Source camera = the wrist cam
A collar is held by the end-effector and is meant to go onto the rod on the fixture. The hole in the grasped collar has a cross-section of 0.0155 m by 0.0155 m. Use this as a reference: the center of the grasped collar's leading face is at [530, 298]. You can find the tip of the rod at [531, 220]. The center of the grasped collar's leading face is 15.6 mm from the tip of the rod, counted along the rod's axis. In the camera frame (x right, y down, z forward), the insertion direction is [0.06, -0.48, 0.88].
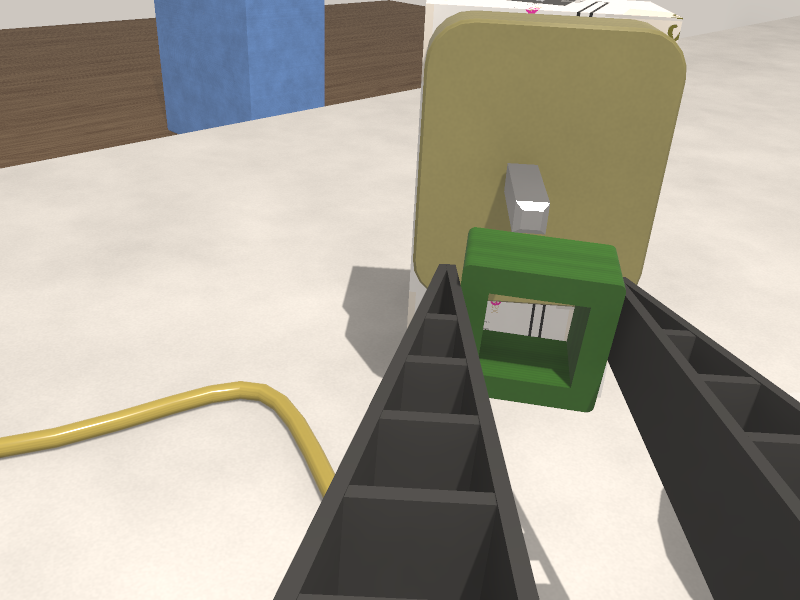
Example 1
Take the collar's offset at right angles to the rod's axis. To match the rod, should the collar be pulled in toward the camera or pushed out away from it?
Pulled in
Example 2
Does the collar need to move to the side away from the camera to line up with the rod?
No
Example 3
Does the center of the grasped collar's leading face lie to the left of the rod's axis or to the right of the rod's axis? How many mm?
3 mm left
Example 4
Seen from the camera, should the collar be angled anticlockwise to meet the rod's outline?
Yes
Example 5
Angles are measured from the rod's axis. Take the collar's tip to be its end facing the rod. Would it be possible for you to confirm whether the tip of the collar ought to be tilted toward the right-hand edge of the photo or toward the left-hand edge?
It ought to be tilted toward the left-hand edge.
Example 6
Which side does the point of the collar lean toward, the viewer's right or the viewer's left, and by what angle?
The viewer's right, 5°
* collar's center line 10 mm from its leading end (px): [530, 329]
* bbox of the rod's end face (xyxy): [519, 210, 543, 230]
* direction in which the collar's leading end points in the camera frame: [0.14, -0.51, 0.85]
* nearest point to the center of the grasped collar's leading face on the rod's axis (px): [540, 255]
